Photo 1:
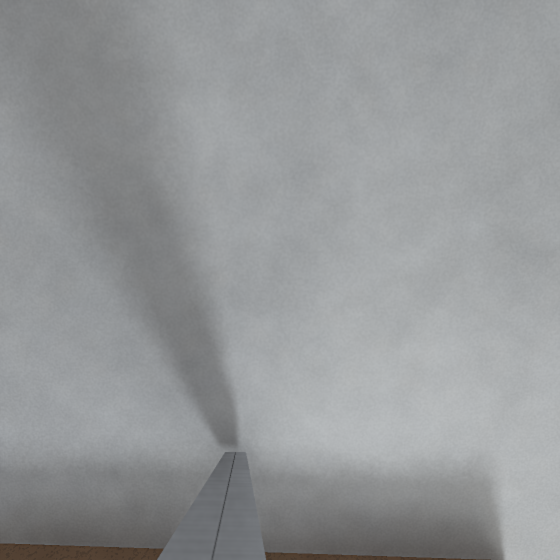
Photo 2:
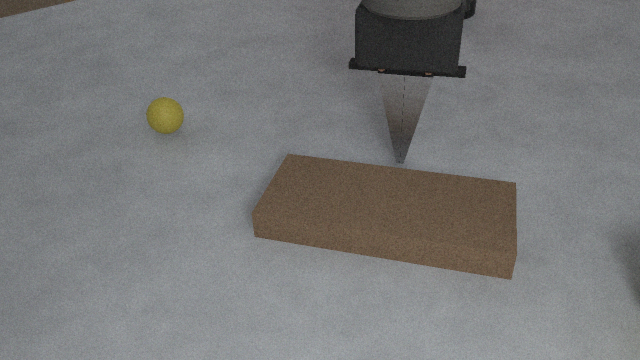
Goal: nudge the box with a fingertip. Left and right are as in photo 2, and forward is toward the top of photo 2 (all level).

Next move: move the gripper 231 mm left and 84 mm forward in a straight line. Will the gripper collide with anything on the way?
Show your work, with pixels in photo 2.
Path of the gripper's tip: (400, 161) to (149, 119)
Height above the table: 4 mm to 4 mm
After 198 mm, a finger hits the ball at (179, 111).
Answer: Yes.
